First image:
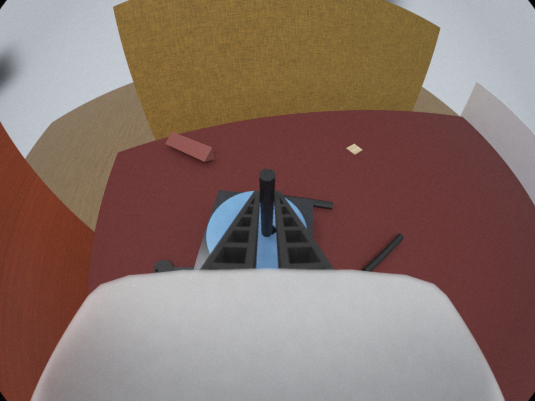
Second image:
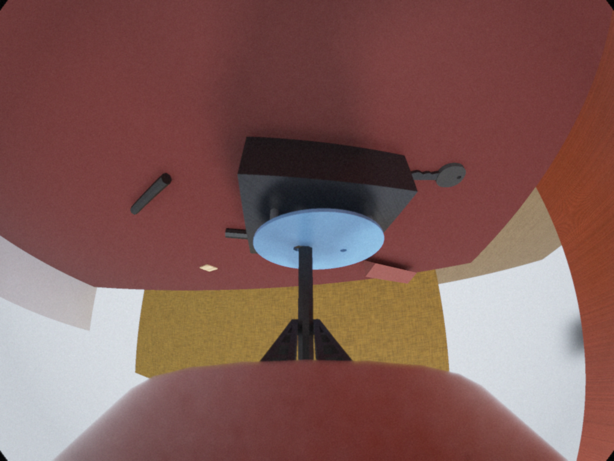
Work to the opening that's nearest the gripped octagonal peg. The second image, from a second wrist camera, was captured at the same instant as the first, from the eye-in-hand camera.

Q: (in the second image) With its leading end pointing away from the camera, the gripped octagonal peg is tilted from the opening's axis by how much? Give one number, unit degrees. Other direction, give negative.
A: 1
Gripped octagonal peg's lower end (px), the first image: (266, 232)
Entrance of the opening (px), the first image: (270, 229)
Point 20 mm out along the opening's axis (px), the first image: (271, 217)
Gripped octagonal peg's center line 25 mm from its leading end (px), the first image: (266, 217)
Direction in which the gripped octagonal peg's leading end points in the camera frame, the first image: [-0.01, 0.57, 0.82]
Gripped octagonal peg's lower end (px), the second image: (305, 249)
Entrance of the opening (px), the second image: (300, 248)
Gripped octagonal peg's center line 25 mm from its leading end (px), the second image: (305, 285)
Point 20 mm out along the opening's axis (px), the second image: (300, 276)
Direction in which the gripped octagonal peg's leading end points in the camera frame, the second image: [0.00, -0.87, 0.50]
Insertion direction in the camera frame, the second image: [-0.01, -0.88, 0.48]
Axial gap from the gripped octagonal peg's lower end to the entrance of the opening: 2 mm
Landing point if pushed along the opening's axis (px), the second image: (305, 246)
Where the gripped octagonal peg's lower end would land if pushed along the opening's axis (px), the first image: (266, 233)
